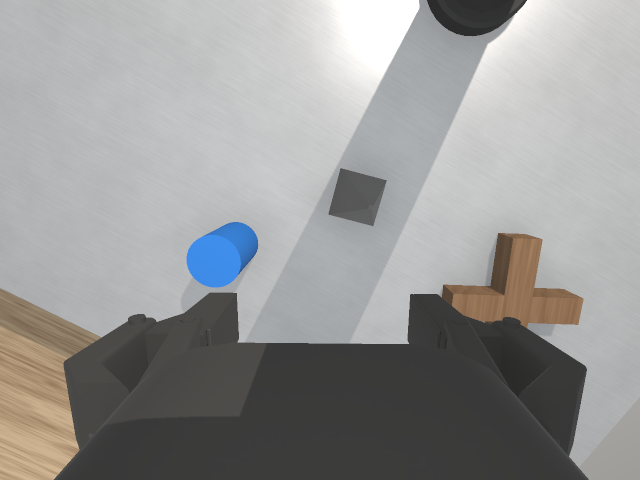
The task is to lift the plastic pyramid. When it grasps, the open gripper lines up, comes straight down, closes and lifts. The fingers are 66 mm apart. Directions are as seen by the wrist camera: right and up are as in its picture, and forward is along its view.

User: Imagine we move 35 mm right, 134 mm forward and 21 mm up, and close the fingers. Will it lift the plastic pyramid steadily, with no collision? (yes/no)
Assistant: no
